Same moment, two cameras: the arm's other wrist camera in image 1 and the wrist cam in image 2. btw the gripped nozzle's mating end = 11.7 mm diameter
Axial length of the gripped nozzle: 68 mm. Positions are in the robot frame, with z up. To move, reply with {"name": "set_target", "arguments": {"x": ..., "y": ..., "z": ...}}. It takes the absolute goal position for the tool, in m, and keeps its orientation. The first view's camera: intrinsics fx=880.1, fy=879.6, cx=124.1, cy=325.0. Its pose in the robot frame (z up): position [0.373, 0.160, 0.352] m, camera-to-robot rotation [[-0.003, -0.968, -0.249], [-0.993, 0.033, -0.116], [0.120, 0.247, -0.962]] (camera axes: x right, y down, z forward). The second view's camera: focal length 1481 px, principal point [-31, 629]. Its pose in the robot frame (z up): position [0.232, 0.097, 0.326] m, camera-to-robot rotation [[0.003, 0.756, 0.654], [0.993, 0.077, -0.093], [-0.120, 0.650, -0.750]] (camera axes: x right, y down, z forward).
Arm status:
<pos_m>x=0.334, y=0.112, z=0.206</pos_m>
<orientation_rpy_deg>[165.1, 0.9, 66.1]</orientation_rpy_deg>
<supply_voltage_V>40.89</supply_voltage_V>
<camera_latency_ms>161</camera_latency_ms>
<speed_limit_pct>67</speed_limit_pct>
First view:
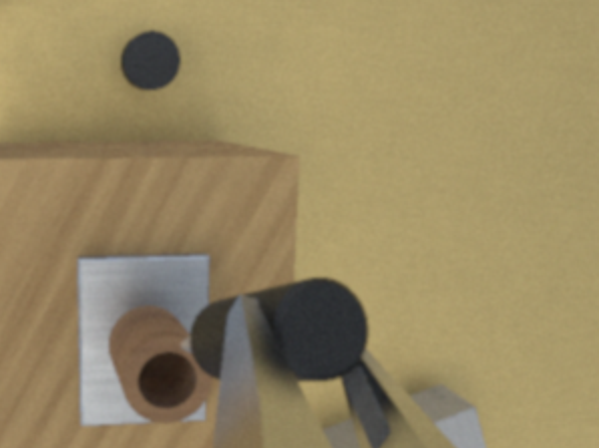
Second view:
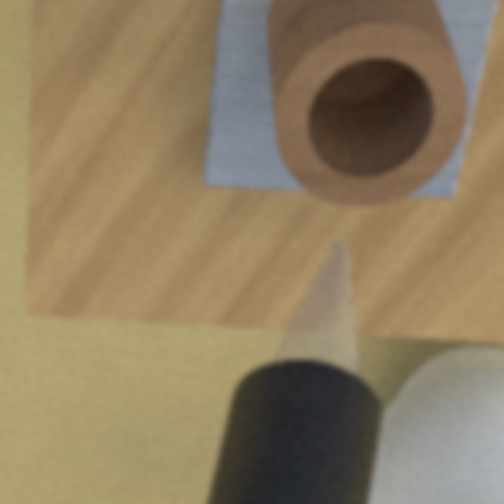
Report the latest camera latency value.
161 ms
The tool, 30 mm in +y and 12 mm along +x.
{"name": "set_target", "arguments": {"x": 0.346, "y": 0.142, "z": 0.206}}
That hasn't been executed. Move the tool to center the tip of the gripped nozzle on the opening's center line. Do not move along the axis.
{"name": "set_target", "arguments": {"x": 0.322, "y": 0.115, "z": 0.206}}
